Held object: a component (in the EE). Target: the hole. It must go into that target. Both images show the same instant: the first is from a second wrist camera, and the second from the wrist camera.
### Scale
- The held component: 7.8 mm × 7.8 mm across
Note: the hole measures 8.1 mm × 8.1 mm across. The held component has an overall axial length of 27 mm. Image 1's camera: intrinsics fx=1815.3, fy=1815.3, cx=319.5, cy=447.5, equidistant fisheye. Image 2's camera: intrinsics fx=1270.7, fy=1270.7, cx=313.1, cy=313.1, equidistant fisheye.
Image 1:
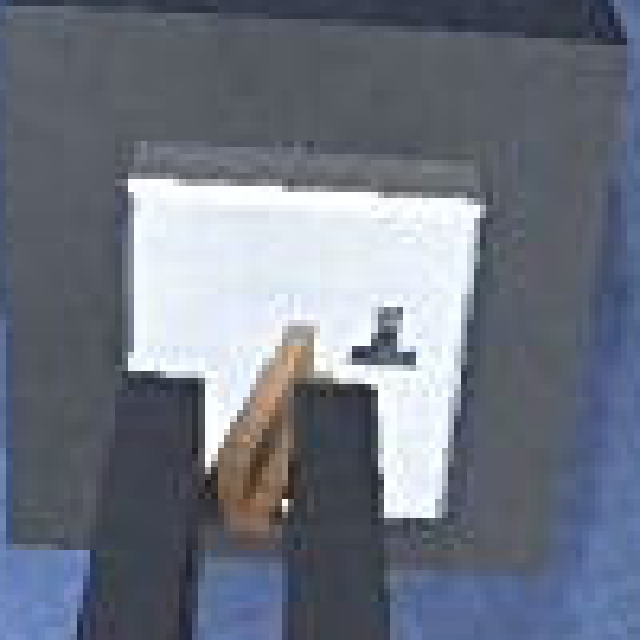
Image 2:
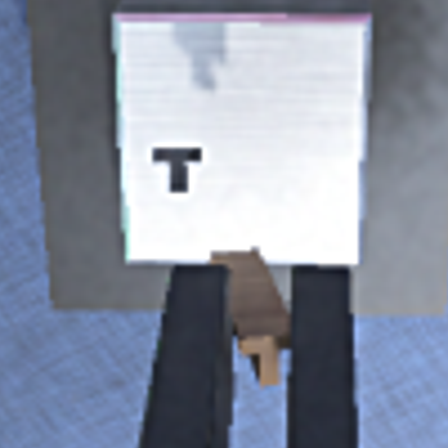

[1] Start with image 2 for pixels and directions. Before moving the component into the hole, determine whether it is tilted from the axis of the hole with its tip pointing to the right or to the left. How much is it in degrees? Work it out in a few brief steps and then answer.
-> Tip at [234, 272]
20 mm back along its center line: [259, 336]
If it were straight, that would be at [226, 339]
The difference has a component of 32.1 px to the right
At about 7.16 px/mm, that's 32.1 / 7.16 = 4.5 mm
Its rear end leans asin(4.5 / 20) = 13° that way, so its tip points to the left
Answer: left, 13°

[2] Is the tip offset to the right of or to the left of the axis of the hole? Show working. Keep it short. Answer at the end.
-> Tip at [234, 272], hole at [177, 170]
Gap along the axis ≈ 19.7 mm
Pushed straight in, it lands at [240, 216]
Its miss has a component of 70.4 px to the right
Scale that way ≈ 6.04 px/mm
Offset = 70.4 / 6.04 = 11.7 mm
Answer: right

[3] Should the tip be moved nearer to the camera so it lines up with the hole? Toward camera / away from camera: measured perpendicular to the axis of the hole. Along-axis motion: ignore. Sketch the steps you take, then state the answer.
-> Image 2: tip at [234, 272], hole at [177, 170]
Image 1: tip at [300, 355], hole at [385, 338]
Let g be the gap along the axis, d the offset away from image 2's camera, and s the offset to the right in image 2
s ≈ 11.7 mm
In image 2 it looks 13.2 mm out along the axis: 0.41 g + 0.91 d - 0.06 s = 13.2
In image 1 it looks 1.3 mm out along the axis: 0.49 g - 0.83 d - 0.27 s = 1.3
Solving: g = 19.8 mm, d = 6.3 mm
Answer: yes

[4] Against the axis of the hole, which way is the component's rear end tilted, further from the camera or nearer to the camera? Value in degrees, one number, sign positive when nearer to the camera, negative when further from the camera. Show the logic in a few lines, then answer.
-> Tip at [234, 272]
20 mm back along its center line: [259, 336]
If it were straight, that would be at [226, 339]
The difference has a component of 6.6 px nearer to the camera
At about 6.13 px/mm, that's 6.6 / 6.13 = 1.1 mm
Its rear end leans asin(1.1 / 20) = 3° that way, so its tip points further from the camera
Answer: 3
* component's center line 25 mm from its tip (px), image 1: [237, 483]
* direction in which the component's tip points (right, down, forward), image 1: [0.23, -0.53, 0.82]
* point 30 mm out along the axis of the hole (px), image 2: [157, 254]
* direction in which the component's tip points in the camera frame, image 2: [-0.23, -0.48, 0.85]
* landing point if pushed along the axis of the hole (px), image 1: [302, 270]
